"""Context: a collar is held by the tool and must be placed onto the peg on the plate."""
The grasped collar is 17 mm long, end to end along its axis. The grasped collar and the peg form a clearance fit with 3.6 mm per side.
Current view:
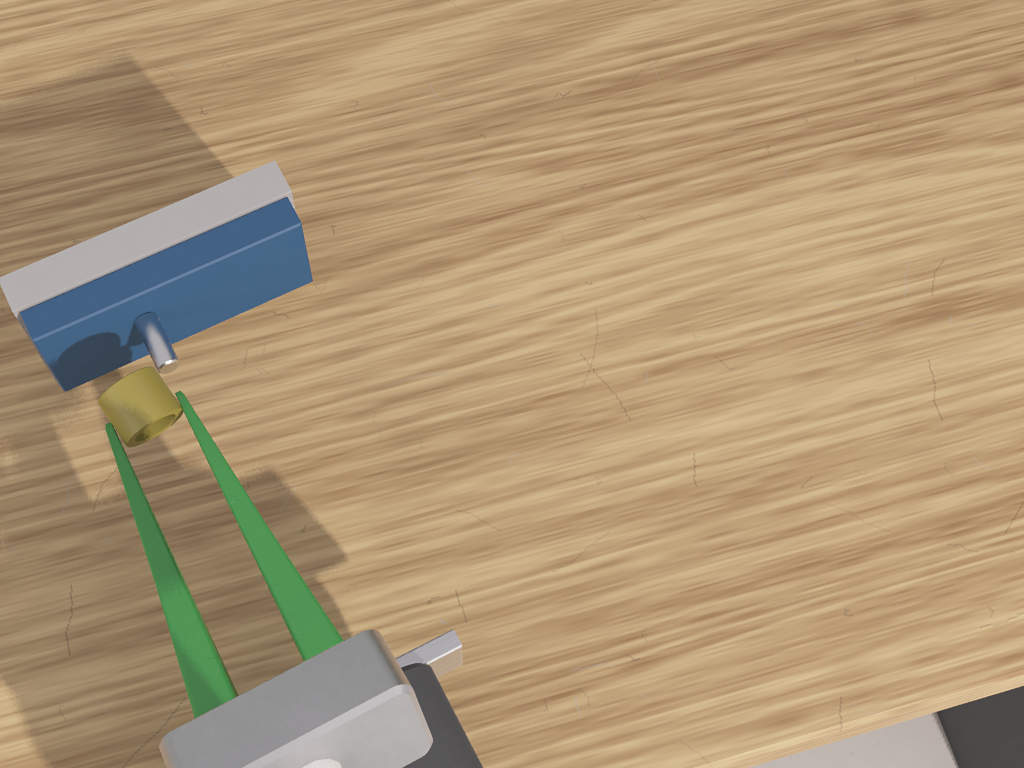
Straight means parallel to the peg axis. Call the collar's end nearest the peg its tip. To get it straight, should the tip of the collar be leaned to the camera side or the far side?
Lean it 11.3° to the far side.
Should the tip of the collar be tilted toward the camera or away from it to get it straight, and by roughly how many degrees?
Away from the camera, 11.3°
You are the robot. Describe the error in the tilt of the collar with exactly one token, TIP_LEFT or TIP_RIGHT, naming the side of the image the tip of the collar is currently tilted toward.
TIP_LEFT
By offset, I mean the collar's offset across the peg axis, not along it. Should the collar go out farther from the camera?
Yes
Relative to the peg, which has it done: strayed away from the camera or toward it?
toward
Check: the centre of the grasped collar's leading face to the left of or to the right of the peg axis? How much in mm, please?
14.7 mm left
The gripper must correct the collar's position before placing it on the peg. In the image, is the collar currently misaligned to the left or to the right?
To the left
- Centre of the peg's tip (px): (169, 368)
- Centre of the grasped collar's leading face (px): (126, 385)
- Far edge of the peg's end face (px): (171, 372)
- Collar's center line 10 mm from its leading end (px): (143, 410)
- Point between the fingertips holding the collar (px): (144, 410)
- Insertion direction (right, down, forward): [-0.47, -0.81, 0.34]
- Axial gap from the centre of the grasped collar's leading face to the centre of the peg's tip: 4.1 mm
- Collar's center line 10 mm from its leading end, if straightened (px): (138, 411)
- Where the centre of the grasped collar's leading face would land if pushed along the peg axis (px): (121, 375)
